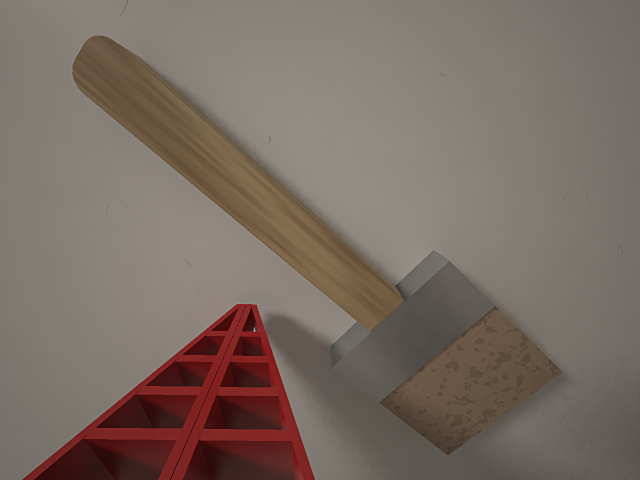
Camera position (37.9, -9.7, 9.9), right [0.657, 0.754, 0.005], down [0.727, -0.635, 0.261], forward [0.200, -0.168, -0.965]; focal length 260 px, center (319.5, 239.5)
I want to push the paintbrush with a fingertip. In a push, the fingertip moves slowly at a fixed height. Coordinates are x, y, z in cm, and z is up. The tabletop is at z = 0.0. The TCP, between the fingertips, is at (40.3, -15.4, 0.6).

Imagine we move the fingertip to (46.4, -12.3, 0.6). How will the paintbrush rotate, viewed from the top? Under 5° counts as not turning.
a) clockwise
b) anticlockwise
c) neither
b

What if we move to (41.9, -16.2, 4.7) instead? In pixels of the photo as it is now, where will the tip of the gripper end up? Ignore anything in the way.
(230, 454)

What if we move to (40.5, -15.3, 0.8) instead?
(255, 318)
